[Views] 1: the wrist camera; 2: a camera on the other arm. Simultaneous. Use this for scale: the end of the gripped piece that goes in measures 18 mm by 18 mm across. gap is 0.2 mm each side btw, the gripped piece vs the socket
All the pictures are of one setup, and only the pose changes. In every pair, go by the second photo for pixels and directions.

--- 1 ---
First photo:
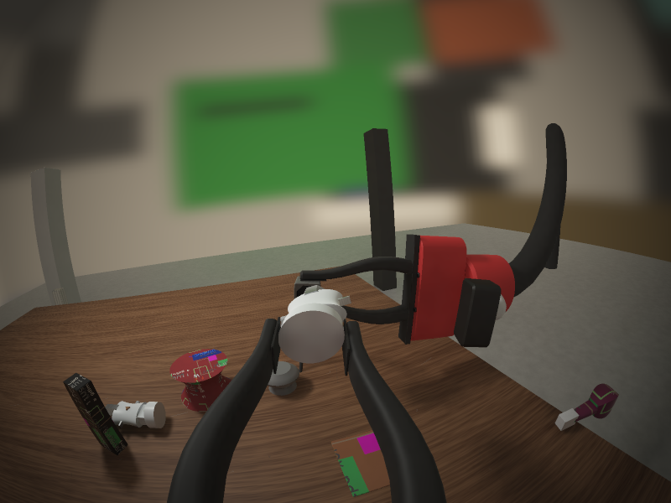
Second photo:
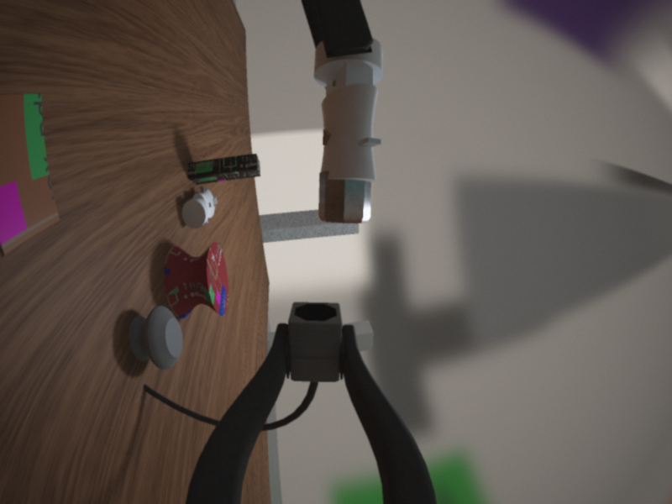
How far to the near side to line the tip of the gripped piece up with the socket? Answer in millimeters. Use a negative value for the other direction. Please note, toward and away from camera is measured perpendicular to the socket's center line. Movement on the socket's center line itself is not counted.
-7.2
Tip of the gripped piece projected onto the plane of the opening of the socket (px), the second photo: (339, 319)

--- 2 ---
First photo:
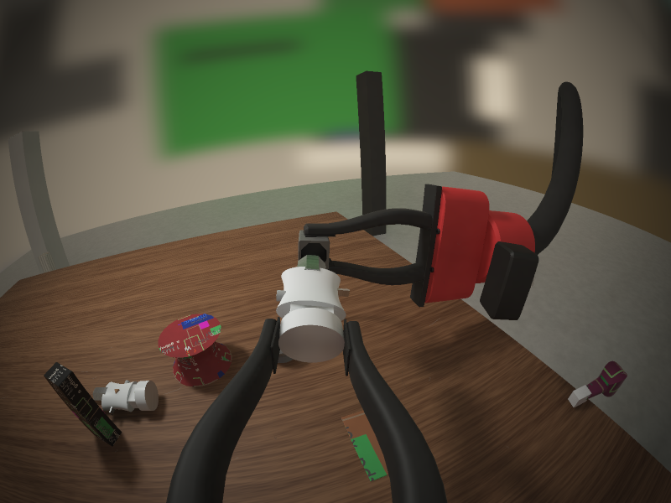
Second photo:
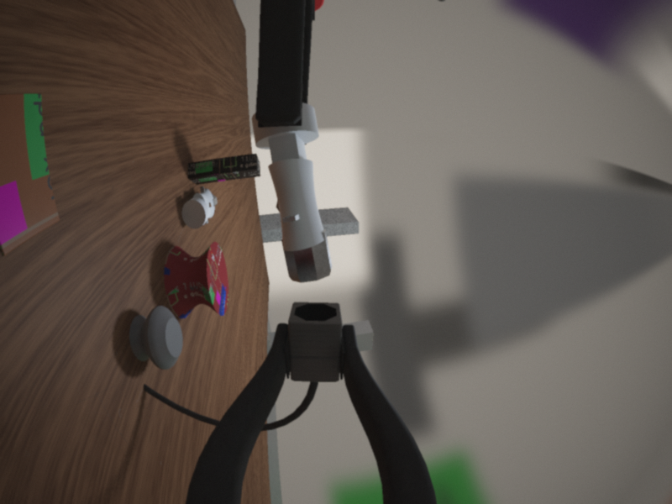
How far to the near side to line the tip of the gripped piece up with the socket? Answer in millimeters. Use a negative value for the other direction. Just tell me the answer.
2.3
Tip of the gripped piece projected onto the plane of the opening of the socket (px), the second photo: (311, 309)

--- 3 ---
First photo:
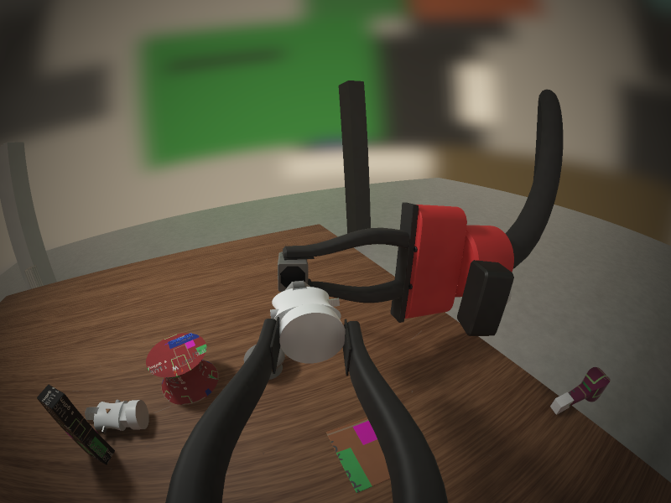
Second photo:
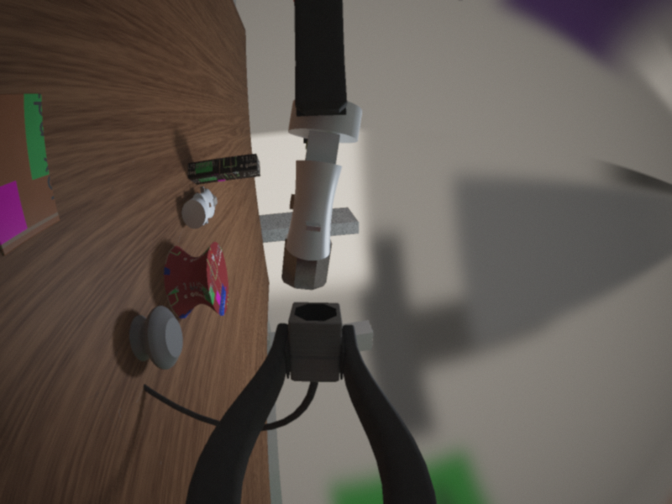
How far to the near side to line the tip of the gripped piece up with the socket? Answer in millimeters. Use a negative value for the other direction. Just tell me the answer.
-3.3
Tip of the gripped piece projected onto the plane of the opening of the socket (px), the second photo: (303, 314)

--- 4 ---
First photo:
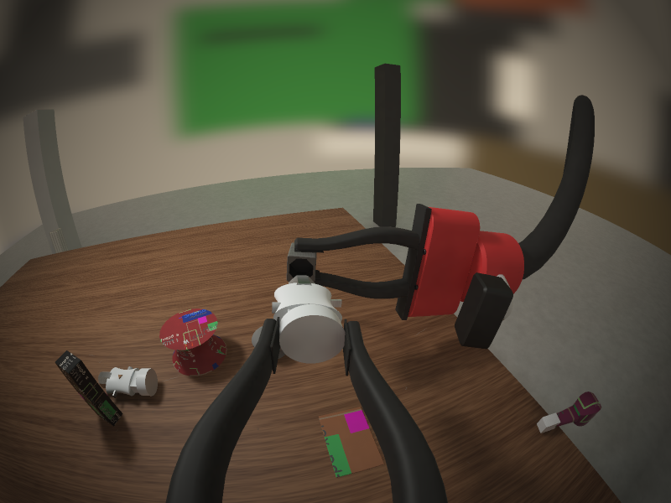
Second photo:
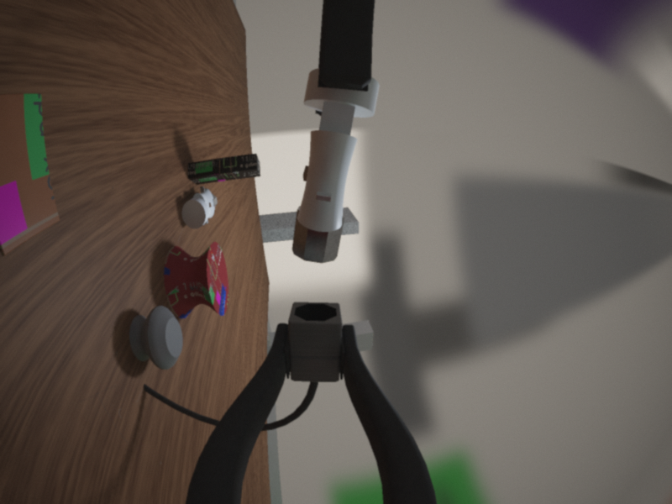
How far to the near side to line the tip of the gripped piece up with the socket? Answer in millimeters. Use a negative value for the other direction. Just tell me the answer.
-1.9
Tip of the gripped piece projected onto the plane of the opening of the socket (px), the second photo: (313, 313)
